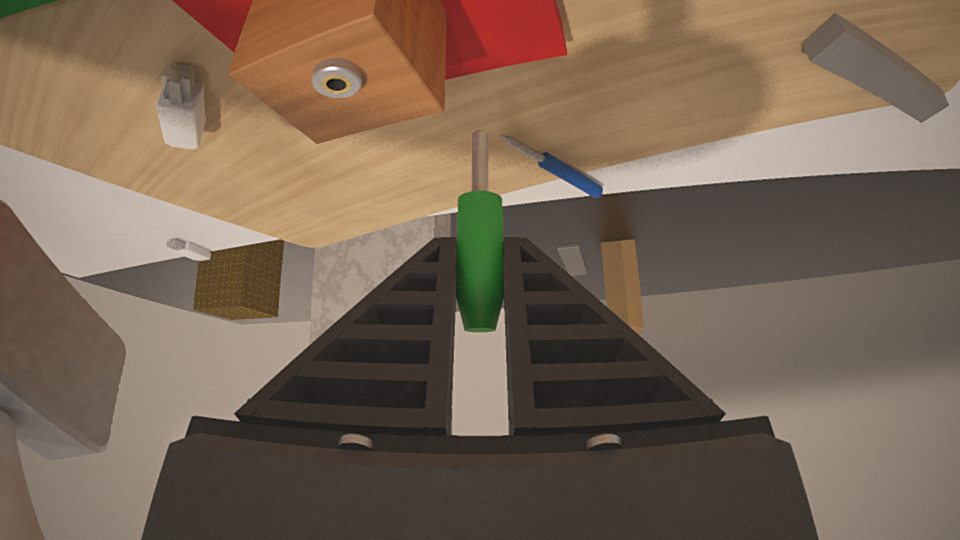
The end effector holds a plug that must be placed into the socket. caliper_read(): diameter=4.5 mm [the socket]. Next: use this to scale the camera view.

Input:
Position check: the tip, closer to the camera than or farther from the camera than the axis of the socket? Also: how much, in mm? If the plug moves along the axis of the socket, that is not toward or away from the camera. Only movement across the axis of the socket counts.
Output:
farther, 15 mm
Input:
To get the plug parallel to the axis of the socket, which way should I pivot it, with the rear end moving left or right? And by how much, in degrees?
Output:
right, 1.3°
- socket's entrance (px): x=336, y=84
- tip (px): x=480, y=132
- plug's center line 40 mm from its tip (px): x=480, y=294
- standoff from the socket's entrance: 2 mm
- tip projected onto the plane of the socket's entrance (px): x=479, y=127
